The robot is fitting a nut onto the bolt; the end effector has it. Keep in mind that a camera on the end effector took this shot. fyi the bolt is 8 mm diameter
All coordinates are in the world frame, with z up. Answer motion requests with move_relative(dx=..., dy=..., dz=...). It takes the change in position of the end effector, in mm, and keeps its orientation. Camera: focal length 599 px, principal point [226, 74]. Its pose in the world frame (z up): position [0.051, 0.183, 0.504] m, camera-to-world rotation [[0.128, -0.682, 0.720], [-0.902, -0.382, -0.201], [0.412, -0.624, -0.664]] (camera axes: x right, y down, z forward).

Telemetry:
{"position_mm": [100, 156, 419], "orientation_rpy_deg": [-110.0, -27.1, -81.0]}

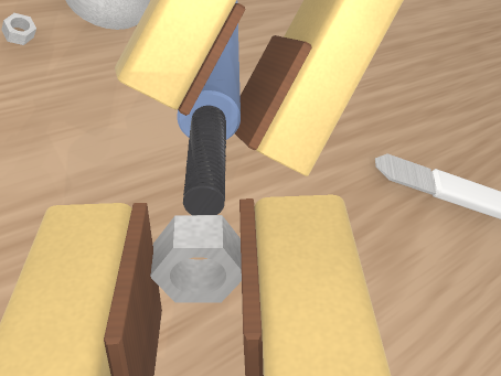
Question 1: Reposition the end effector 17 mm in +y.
move_relative(dx=0, dy=17, dz=0)

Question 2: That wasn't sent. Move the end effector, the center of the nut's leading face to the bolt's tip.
move_relative(dx=11, dy=-1, dz=-6)

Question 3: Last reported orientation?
[-110.0, -27.1, -81.0]
